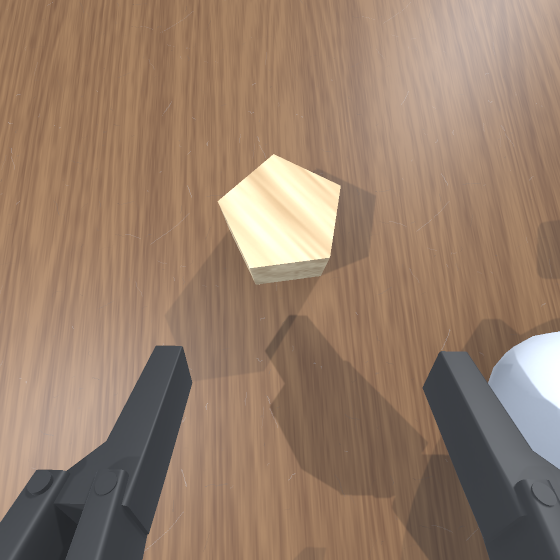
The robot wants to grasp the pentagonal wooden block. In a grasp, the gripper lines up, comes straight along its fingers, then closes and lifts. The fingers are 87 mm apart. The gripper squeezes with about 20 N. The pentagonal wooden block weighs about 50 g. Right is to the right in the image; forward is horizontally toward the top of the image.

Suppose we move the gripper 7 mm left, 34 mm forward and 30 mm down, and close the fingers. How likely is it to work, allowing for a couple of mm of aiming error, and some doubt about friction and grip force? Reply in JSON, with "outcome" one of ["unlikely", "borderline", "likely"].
{"outcome": "unlikely"}
